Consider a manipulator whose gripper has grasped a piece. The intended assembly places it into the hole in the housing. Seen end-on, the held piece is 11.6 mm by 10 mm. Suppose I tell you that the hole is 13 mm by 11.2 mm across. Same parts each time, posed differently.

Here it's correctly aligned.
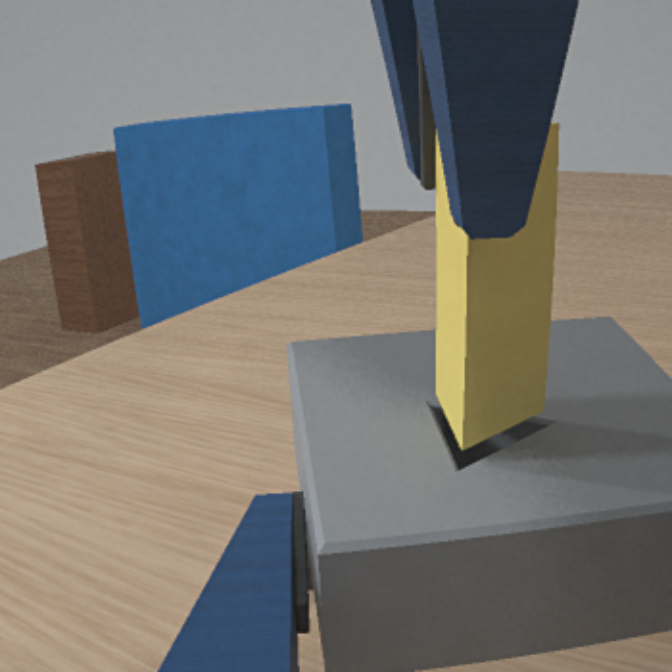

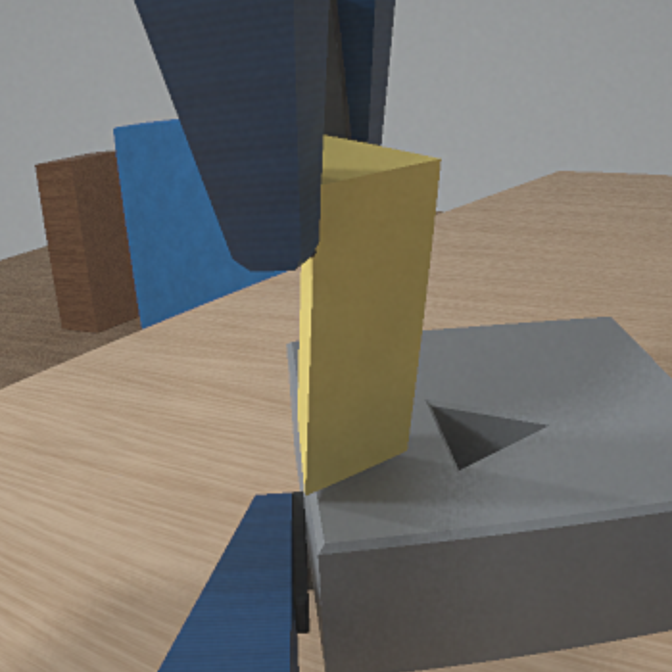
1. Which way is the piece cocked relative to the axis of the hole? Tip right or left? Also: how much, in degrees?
Left, 5.7°
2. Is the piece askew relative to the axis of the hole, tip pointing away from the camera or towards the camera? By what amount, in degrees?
Away, 8.3°
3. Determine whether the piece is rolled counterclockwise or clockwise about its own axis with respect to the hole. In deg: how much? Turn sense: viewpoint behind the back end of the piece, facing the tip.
Clockwise, 1.0°

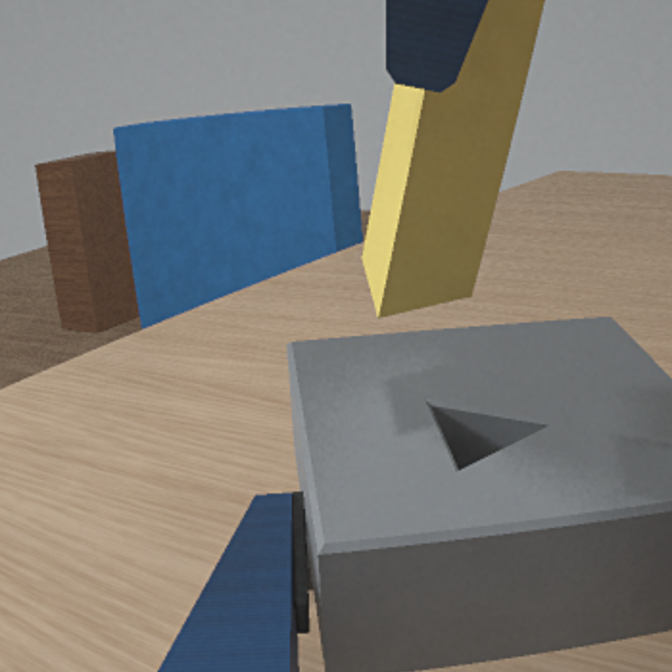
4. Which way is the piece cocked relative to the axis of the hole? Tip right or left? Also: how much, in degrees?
Left, 12.2°
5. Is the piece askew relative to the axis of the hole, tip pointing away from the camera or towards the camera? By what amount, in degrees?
Away, 6.2°
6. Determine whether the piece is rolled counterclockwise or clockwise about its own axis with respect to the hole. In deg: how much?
Clockwise, 0.5°

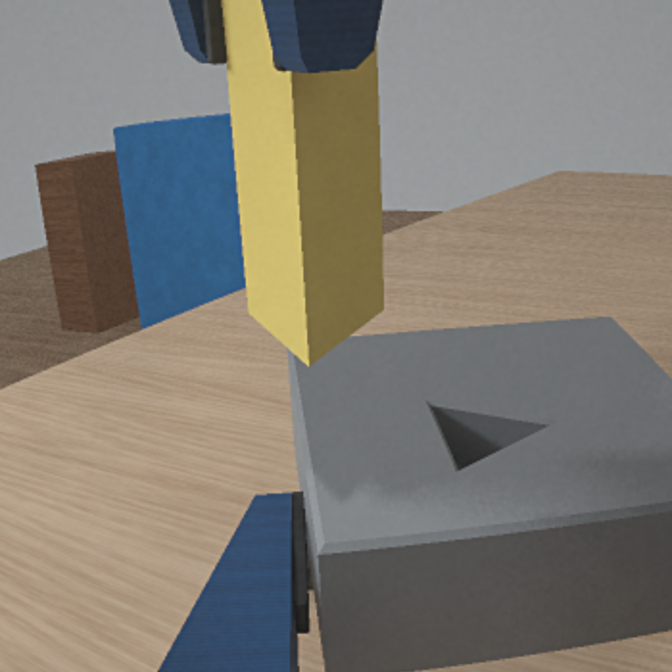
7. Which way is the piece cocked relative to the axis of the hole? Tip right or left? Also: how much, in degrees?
Left, 0.4°
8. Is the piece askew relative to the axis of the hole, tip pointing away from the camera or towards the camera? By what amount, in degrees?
Away, 2.0°
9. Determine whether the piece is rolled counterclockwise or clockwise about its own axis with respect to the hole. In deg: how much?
Counterclockwise, 21.6°

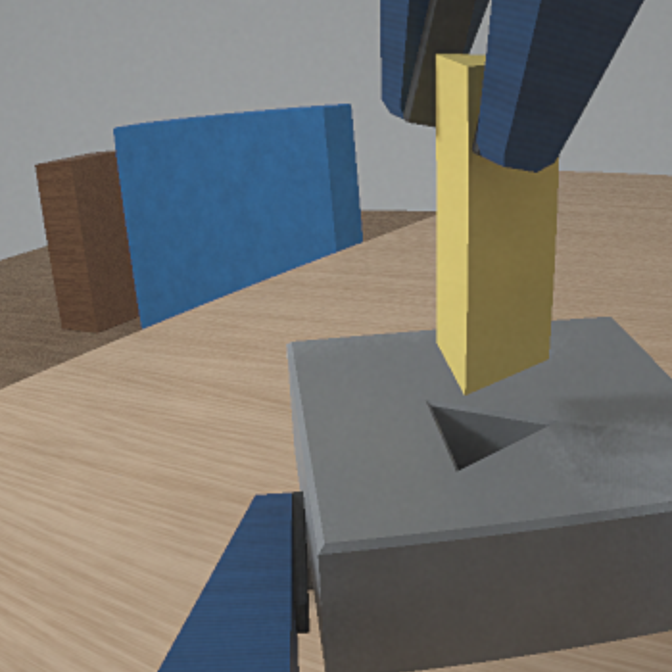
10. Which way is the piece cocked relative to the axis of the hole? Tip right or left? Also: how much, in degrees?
0.0°
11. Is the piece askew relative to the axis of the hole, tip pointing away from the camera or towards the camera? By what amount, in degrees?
0.0°
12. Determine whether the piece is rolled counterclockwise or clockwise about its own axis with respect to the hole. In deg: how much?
0.0°

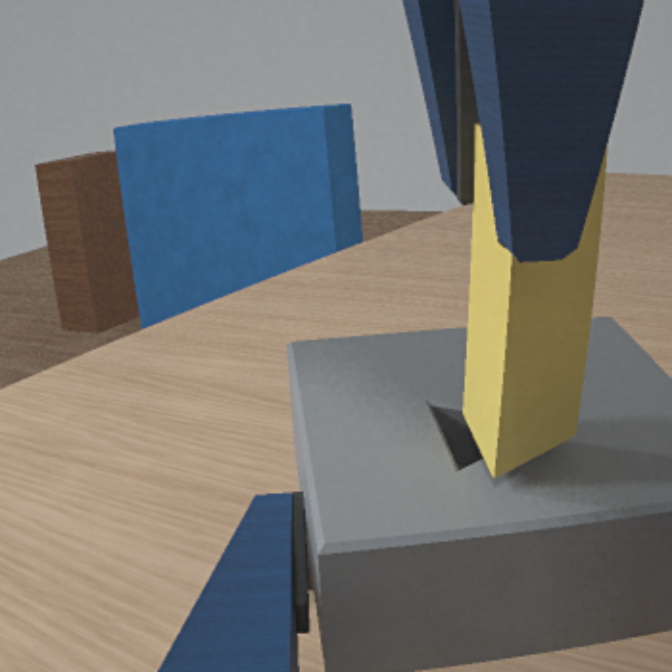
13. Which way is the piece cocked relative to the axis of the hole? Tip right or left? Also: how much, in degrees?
Left, 1.6°
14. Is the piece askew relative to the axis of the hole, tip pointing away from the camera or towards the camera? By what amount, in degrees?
Away, 1.3°
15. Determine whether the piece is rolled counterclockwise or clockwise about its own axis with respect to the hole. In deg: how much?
Counterclockwise, 0.1°

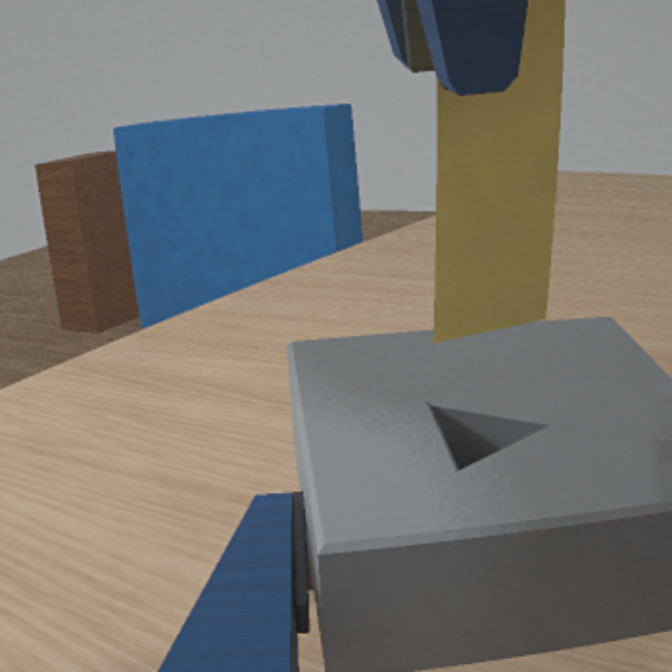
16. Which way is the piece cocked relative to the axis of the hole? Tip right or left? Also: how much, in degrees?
Left, 1.4°
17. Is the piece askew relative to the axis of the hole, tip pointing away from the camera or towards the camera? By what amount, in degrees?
Away, 4.3°
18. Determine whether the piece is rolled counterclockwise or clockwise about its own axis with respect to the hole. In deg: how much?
Clockwise, 15.5°

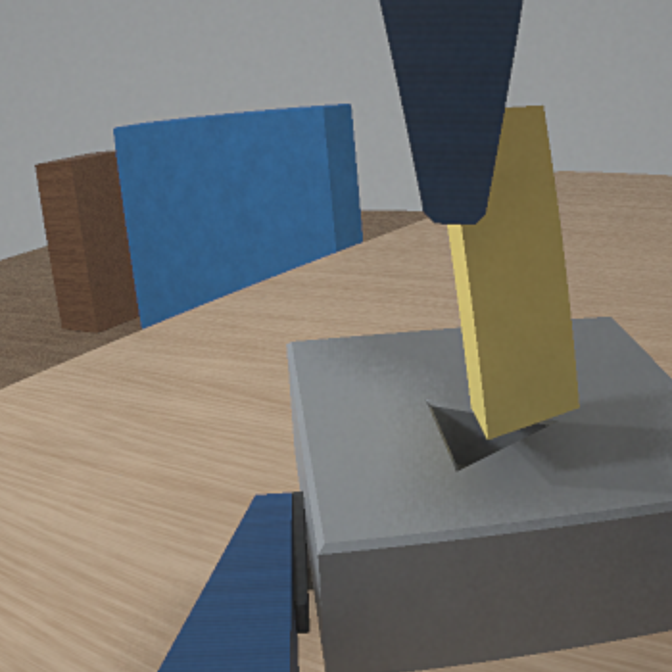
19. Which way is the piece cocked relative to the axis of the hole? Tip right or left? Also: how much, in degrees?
Right, 9.1°
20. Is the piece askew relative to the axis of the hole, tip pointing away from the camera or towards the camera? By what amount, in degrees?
Towards, 13.0°
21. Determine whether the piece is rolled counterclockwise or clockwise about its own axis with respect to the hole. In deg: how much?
Clockwise, 6.4°
